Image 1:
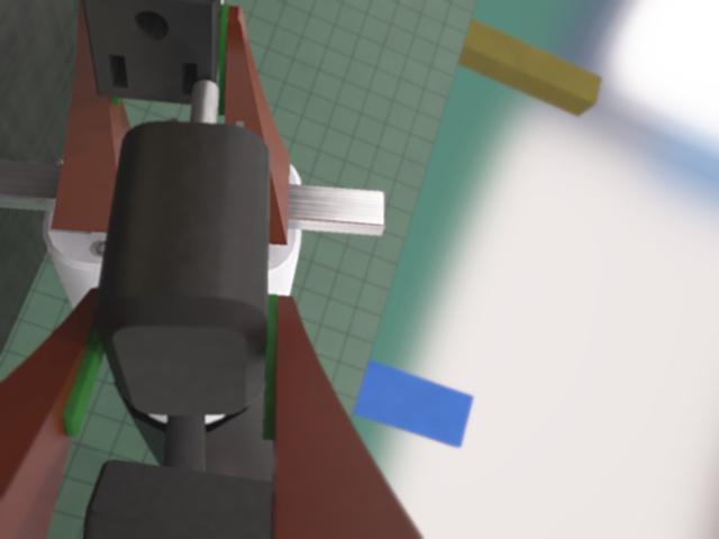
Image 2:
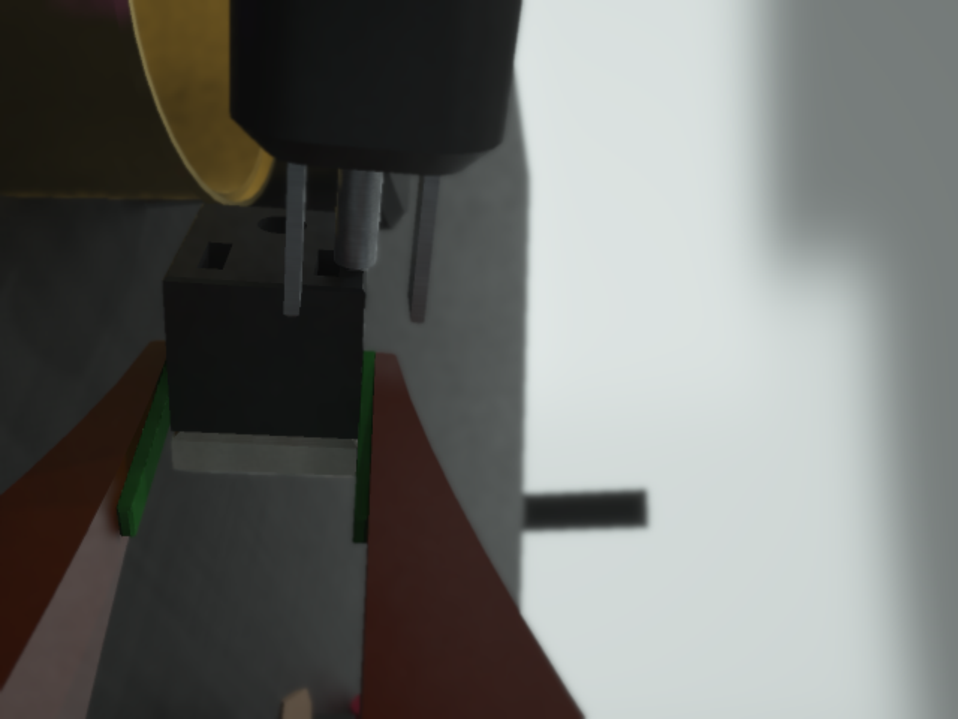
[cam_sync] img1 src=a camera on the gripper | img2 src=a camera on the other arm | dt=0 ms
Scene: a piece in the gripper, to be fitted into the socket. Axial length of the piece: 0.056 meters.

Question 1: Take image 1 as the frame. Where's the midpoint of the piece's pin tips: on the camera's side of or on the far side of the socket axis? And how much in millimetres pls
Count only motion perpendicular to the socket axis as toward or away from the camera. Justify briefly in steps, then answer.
Image 1: tip at [207, 110], socket at [152, 53]
Image 2: tip at [354, 286], socket at [277, 242]
Let g be the gap along the axis, d the offset away from image 1's camera, and s the offset to the right in image 1
s ≈ 11.1 mm
In image 1 it looks 8.0 mm out along the axis: 0.65 g + 0.75 d - 0.05 s = 8.0
In image 2 it looks -4.6 mm out along the axis: 0.93 g - 0.37 d - 0.09 s = -4.6
Solving: g = 0.5 mm, d = 11.0 mm
Answer: 11.0 mm to the far side
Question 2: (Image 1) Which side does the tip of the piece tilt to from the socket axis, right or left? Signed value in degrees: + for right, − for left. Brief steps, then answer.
Tip at [207, 110]
50 mm back along its center line: [188, 340]
If it were straight, that would be at [182, 337]
The difference has a component of 7.2 px right
At about 6.55 px/mm, that's 7.2 / 6.55 = 1.1 mm
Its tail end leans asin(1.1 / 50) = 1° that way, so its tip points left
Answer: -1
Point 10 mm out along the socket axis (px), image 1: [145, 91]
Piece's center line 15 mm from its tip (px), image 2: [363, 153]
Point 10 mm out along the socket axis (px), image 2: [277, 160]
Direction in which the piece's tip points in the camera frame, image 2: [-0.12, 0.87, 0.48]
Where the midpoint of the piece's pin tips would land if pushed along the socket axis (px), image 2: [354, 290]
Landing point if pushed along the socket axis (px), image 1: [207, 109]
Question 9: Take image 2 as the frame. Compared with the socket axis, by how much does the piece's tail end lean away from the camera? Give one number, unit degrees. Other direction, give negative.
-1
